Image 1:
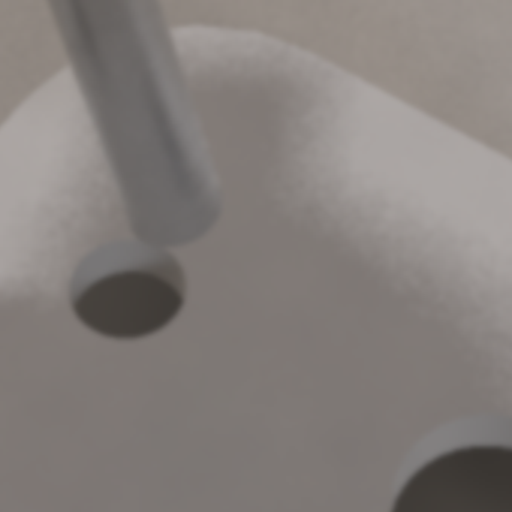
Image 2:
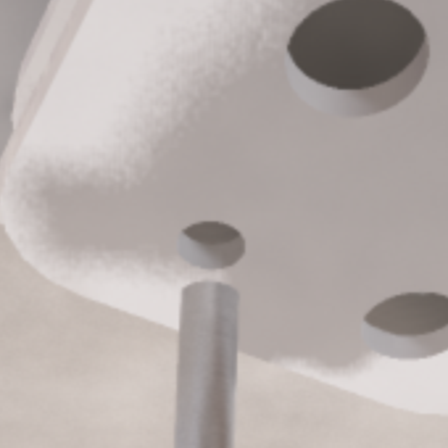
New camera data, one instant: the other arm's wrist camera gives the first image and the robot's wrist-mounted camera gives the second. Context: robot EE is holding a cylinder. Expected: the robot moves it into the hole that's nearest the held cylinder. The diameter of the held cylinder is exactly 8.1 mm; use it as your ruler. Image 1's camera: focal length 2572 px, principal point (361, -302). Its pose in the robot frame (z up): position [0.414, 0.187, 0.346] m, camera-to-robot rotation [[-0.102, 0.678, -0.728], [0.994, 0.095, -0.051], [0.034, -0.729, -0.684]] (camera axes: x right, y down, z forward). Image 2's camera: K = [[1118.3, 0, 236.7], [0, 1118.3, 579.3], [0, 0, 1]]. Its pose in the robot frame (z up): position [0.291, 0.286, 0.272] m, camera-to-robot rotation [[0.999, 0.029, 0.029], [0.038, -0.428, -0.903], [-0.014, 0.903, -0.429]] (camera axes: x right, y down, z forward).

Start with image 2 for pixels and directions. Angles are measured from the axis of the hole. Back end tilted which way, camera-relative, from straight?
Away from the camera.
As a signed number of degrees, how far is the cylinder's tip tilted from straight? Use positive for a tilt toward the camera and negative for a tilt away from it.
+11°
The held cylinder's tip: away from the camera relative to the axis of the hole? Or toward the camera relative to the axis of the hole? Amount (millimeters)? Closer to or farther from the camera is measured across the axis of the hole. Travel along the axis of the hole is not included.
Toward, 4.2 mm
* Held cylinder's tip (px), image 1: (174, 206)
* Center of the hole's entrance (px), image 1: (127, 288)
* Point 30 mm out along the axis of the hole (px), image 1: (117, 65)
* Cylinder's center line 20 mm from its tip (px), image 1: (120, 47)
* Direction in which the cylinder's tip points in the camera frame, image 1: [0.16, 0.74, 0.66]
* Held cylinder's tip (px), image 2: (209, 295)
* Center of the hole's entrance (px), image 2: (211, 246)
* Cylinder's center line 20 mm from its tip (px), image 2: (204, 433)
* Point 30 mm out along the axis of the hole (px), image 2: (205, 421)
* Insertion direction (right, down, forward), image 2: [0.01, -0.90, 0.43]
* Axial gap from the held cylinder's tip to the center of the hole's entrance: 12.5 mm
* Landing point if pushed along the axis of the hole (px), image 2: (212, 225)
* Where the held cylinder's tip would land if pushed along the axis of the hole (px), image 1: (177, 294)
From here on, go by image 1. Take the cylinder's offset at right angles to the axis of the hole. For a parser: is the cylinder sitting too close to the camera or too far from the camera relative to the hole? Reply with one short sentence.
It is too close to the camera.
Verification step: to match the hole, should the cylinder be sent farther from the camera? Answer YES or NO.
YES
